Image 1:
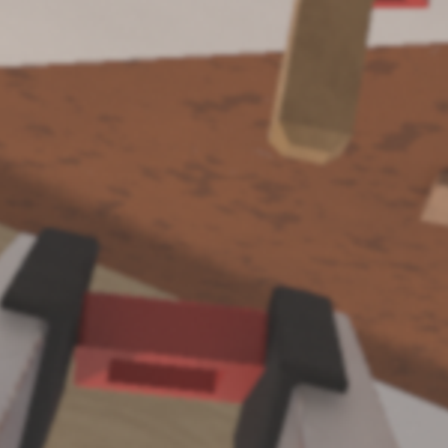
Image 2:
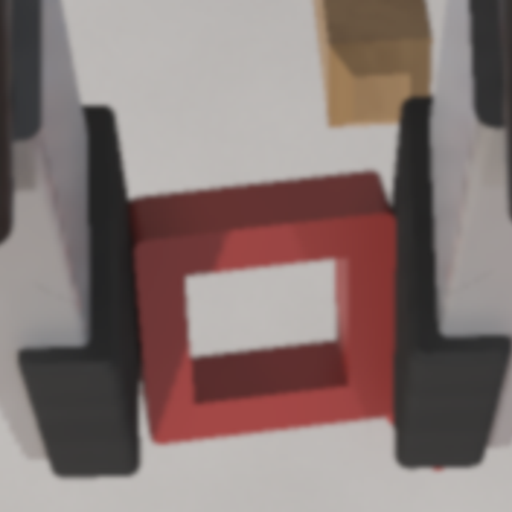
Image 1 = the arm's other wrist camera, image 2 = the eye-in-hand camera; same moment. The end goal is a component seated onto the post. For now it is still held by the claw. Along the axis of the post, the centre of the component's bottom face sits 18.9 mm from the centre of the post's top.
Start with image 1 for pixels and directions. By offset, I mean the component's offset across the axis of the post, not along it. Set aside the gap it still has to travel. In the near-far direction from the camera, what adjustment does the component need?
Move it farther from the camera.
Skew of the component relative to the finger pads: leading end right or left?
left
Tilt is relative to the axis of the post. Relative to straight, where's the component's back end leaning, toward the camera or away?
It's leaning toward the camera.
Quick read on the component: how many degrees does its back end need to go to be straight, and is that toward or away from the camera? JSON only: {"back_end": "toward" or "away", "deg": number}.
{"back_end": "away", "deg": 5.2}
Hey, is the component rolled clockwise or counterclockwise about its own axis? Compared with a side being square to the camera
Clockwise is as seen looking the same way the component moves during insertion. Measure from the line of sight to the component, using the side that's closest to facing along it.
clockwise
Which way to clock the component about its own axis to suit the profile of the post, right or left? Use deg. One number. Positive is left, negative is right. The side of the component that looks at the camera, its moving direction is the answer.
0.0
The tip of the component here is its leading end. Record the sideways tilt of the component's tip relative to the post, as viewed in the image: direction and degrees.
Left, 5.6°
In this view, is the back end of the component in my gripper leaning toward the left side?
No
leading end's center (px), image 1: (169, 322)
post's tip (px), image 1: (306, 154)
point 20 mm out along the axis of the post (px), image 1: (271, 355)
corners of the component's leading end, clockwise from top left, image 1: (83, 288), (269, 309), (246, 352), (79, 334)
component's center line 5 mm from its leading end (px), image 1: (164, 375)
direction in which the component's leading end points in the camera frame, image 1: [0.08, -0.90, 0.43]
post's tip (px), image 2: (381, 98)
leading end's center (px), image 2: (257, 286)
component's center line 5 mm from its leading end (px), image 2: (268, 331)
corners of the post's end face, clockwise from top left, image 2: (353, 77), (410, 73), (409, 119), (353, 123)
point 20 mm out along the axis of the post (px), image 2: (409, 289)
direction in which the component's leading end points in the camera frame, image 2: [-0.16, -0.71, 0.69]
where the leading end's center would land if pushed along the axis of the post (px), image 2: (241, 105)
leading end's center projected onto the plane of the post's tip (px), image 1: (207, 133)
